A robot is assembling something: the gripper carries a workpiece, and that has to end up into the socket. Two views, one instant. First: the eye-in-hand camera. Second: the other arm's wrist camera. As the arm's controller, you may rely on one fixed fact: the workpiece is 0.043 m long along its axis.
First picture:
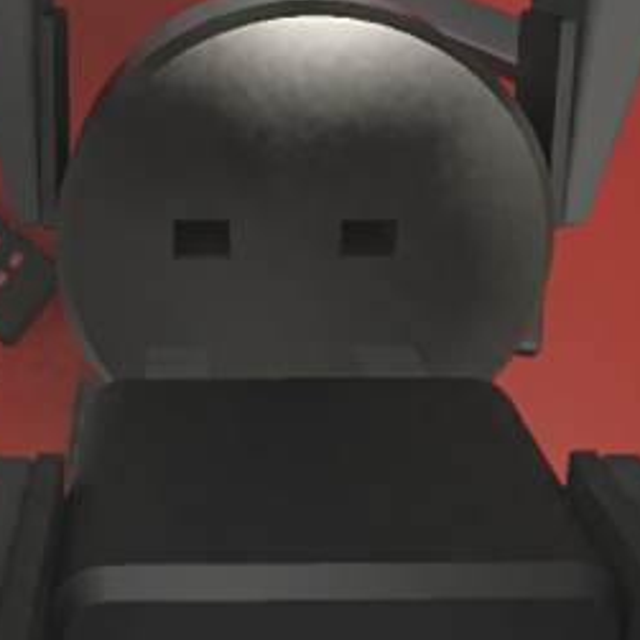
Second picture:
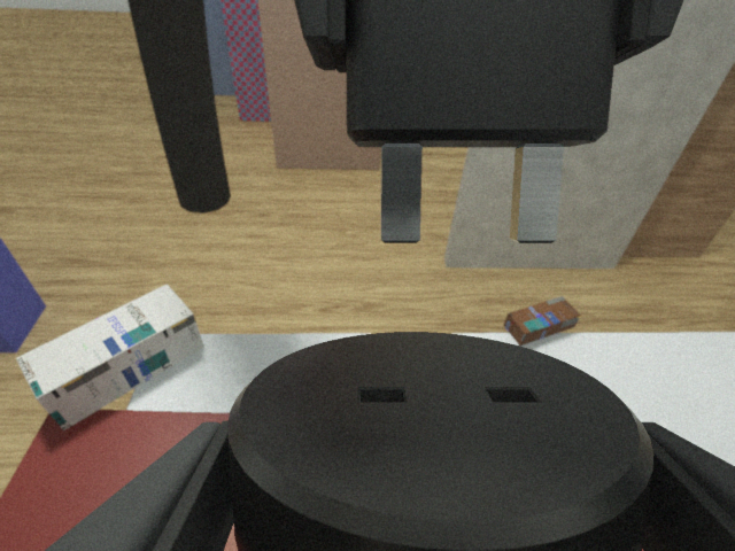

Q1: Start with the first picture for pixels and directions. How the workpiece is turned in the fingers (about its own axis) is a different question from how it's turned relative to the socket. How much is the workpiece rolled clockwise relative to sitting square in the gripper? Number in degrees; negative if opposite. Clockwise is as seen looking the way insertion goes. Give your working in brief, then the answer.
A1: Across its tip, its midline runs from (148, 361) to (411, 360)
Square in the fingers, that would run from (148, 361) to (411, 360)
So it's rolled about 0°
So: 0
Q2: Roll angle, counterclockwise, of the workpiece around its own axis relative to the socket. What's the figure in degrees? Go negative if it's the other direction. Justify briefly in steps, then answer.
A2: Across its tip, its midline runs from (148, 361) to (411, 360)
Matched to the socket, that would run from (148, 361) to (411, 360)
So it's rolled about 0°
So: 0
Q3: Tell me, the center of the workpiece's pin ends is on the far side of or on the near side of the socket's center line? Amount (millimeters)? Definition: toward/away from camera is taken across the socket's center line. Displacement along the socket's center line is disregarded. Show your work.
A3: The first picture: tip at (280, 360), socket at (285, 239)
The second picture: tip at (465, 241), socket at (446, 394)
Let g be the gap along the axis, d the offset away from the first picture's camera, and s the offset to the right in the first picture
s ≈ -3.7 mm
In the first picture it looks 12.4 mm out along the axis: 0.39 g + 0.92 d + 0.03 s = 12.4
In the second picture it looks 24.8 mm out along the axis: 0.9 g + 0.39 d - 0.17 s = 24.8
Solving: g = 25.7 mm, d = 2.7 mm
So: Far side, 2.7 mm
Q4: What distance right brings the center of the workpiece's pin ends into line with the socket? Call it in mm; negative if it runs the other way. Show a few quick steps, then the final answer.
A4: Tip at (280, 360), socket at (285, 239)
Gap along the axis ≈ 25.4 mm
Pushed straight in, it lands at (262, 265)
Its miss has a component of 28.3 px left
Scale that way ≈ 7.61 px/mm
Offset = 28.3 / 7.61 = 3.7 mm
So: 3.7
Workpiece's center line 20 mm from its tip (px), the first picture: (301, 472)
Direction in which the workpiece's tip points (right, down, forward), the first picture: [-0.02, -0.25, 0.97]
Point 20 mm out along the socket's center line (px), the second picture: (450, 278)
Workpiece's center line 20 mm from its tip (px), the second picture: (471, 115)
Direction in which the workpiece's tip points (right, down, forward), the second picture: [0.00, 0.98, 0.20]
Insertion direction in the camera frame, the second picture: [0.00, 0.98, 0.19]
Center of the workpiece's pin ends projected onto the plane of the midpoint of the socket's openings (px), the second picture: (459, 384)
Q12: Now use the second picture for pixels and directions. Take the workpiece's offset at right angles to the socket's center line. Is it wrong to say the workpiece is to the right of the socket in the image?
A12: No
